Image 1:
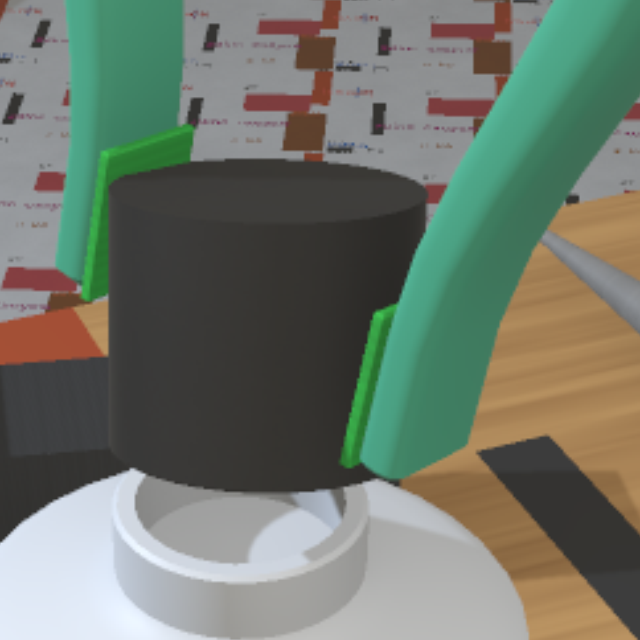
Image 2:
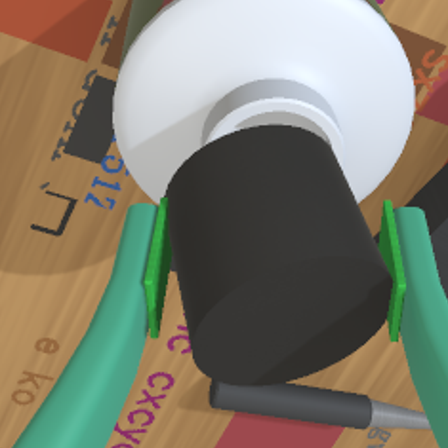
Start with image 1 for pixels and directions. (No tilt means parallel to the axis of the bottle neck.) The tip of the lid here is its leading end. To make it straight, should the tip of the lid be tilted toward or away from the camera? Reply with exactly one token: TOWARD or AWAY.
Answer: AWAY
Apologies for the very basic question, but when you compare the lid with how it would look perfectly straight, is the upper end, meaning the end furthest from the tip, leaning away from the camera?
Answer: Yes
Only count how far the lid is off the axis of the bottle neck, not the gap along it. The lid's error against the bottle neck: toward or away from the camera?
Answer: Toward
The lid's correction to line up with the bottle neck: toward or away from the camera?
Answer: Away
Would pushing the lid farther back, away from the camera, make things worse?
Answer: No
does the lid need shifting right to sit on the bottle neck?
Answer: no
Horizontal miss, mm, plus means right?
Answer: 2.5 mm
